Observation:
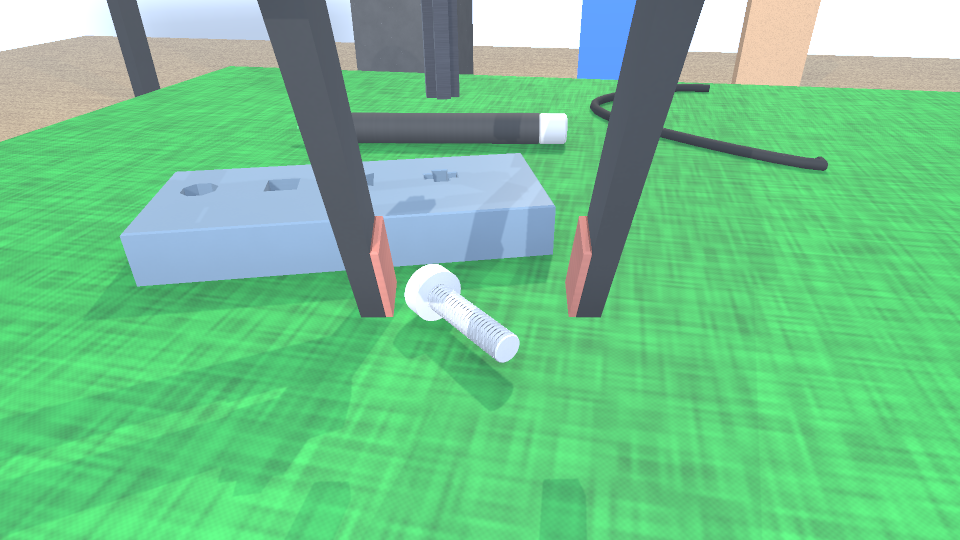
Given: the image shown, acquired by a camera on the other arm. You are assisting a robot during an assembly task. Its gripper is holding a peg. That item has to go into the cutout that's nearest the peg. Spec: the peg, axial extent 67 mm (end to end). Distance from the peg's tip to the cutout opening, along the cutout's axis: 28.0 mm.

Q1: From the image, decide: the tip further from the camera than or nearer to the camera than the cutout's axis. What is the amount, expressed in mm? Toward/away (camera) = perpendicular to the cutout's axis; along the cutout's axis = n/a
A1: further, 3.7 mm
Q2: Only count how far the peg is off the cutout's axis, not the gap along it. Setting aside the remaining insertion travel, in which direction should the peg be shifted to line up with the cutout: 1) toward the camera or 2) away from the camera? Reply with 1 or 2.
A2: 1
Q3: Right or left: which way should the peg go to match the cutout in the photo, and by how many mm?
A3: Left, 1.9 mm
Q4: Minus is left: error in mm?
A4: 1.9 mm
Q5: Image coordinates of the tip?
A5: [442, 96]
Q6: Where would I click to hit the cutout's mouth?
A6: [440, 175]
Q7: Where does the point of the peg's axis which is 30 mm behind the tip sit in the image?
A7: [438, 2]
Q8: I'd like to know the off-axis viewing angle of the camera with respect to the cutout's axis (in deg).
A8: 70 degrees
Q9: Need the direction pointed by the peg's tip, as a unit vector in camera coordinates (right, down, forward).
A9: [0.01, 0.89, 0.46]
